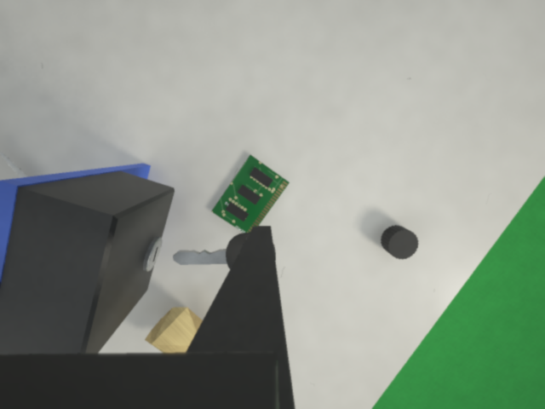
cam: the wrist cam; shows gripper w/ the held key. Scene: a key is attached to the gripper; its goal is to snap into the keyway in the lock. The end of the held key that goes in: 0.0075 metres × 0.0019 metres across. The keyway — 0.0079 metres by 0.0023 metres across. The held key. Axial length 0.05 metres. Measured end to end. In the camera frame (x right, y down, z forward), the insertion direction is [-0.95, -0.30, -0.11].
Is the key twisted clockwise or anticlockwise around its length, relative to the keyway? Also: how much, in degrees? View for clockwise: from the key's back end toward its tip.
Hard to tell from this view: probably between 11 degrees clockwise and 19 degrees anticlockwise. A closer look or another angle would help.
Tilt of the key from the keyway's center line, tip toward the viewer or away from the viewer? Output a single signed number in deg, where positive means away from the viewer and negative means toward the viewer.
13
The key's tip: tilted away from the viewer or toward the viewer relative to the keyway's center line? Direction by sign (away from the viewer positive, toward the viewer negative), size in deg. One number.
13
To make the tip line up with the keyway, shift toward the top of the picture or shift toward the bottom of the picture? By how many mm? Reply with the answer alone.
down, 1 mm
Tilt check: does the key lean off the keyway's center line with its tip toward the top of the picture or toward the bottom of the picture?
down
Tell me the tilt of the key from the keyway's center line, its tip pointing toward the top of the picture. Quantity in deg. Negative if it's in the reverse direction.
-16
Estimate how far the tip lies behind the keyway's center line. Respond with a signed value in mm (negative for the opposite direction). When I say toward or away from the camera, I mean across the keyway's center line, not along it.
0
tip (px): x=173, y=257
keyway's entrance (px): x=155, y=254
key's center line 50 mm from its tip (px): x=275, y=255
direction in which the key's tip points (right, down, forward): [-1.00, 0.03, 0.03]
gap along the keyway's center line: 9 mm
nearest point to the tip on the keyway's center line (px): x=173, y=259
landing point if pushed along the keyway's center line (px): x=156, y=252
